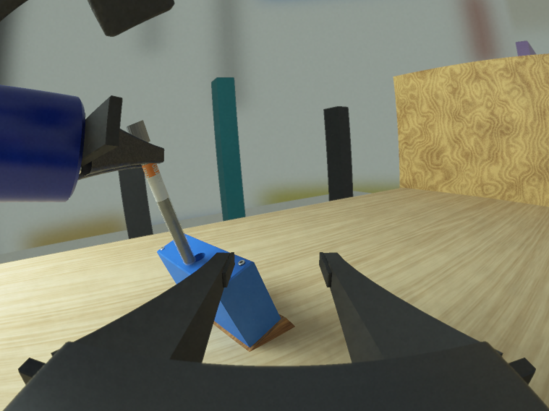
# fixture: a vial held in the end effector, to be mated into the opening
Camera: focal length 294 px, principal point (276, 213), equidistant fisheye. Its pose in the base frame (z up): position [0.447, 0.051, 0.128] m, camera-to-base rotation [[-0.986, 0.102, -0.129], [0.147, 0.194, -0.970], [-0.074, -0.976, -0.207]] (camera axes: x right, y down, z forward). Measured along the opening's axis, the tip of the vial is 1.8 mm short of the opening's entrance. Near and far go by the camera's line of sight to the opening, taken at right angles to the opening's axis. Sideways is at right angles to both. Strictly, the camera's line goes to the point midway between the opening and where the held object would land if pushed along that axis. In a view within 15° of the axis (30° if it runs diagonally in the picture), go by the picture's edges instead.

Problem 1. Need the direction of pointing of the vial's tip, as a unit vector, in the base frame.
[-0.20, -0.21, -0.96]
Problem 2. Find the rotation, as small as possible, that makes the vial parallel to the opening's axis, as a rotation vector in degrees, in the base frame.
[1, 5, -1]
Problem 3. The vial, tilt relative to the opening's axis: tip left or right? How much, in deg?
4° left
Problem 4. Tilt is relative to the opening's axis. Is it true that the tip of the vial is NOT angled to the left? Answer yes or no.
no
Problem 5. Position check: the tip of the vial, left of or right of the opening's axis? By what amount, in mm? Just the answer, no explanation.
6.8 mm left
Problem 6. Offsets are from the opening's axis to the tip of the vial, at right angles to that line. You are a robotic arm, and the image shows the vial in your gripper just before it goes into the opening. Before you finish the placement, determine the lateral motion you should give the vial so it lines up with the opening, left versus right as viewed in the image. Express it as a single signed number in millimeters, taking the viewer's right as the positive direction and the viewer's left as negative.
+6.8 mm
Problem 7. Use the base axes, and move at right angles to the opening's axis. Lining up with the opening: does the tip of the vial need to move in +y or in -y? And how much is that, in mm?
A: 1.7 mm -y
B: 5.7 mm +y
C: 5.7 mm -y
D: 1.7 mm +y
C
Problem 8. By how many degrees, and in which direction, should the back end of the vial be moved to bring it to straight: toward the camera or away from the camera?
3°, away from the camera
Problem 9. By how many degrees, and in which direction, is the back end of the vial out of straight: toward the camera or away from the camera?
3°, toward the camera
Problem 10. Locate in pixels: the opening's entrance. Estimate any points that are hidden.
(198, 257)
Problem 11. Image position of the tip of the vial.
(190, 261)
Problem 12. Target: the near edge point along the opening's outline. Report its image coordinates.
(200, 260)
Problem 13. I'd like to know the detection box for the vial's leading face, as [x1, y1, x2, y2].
[185, 258, 195, 265]
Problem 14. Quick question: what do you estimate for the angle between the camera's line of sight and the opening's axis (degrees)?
65
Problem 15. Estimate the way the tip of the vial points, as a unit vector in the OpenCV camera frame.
[0.24, 0.87, 0.43]
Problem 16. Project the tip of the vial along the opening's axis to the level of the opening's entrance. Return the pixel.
(191, 263)
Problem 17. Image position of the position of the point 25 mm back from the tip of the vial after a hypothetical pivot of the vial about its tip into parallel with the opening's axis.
(174, 233)
